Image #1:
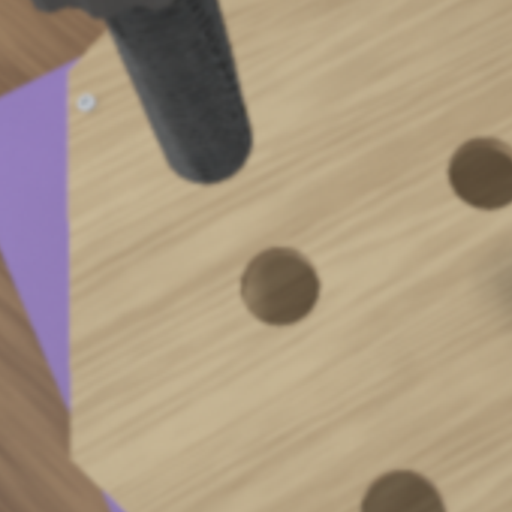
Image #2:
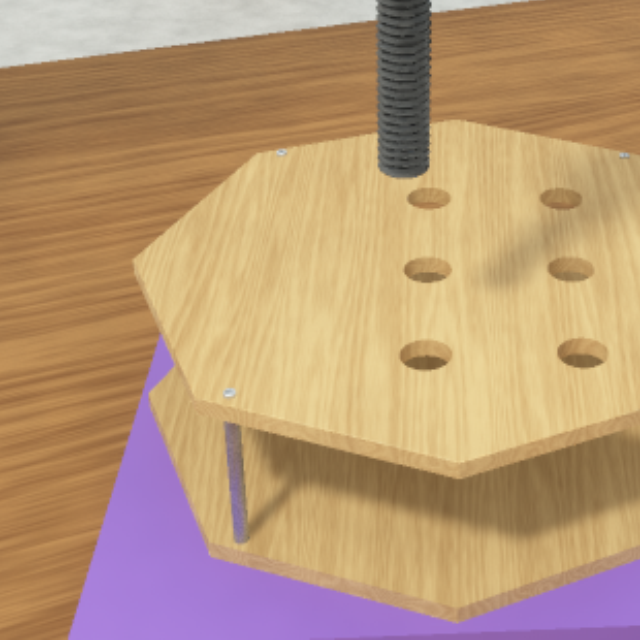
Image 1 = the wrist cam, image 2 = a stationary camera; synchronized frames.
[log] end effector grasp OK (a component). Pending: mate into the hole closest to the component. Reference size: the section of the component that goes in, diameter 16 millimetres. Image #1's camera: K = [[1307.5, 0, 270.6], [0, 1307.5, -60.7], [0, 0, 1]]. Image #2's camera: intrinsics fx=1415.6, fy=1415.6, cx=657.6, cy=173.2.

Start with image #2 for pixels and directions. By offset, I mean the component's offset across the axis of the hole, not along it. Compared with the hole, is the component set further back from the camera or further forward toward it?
Further forward
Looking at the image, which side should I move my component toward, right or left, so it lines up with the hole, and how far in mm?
Right, 6.7 mm
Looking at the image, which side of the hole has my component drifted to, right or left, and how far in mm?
Left, 6.7 mm
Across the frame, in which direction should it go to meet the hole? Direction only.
right
